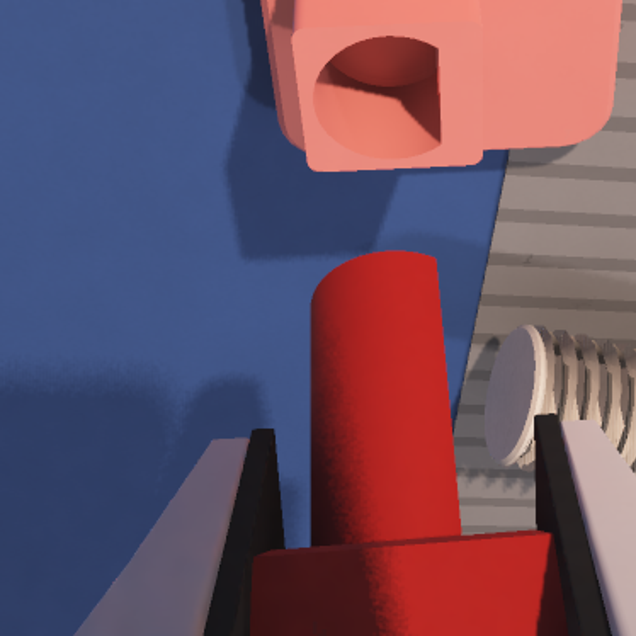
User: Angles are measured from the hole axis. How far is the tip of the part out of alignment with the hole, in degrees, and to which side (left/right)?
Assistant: 2 degrees, left
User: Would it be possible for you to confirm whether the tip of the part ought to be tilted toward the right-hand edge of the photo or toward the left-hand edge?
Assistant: It ought to be tilted toward the right-hand edge.
